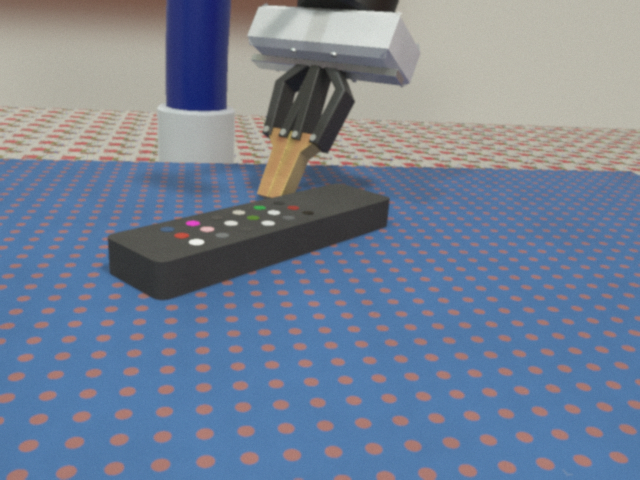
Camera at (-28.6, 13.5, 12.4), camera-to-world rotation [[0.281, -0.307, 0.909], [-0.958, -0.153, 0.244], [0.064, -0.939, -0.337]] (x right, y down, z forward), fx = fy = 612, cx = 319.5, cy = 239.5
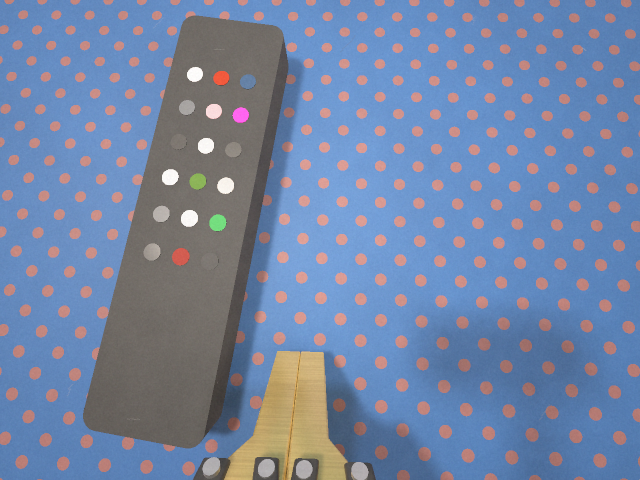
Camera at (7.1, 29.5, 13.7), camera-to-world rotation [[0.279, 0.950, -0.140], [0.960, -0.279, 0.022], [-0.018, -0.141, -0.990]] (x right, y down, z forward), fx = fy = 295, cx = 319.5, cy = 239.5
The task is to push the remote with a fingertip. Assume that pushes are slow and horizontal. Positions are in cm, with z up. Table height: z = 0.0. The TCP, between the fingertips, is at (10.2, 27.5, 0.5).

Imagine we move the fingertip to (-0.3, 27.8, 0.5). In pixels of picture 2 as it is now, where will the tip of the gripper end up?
(249, 142)

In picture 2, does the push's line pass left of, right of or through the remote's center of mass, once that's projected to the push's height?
Right of it

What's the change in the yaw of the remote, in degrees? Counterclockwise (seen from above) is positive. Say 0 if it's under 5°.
10
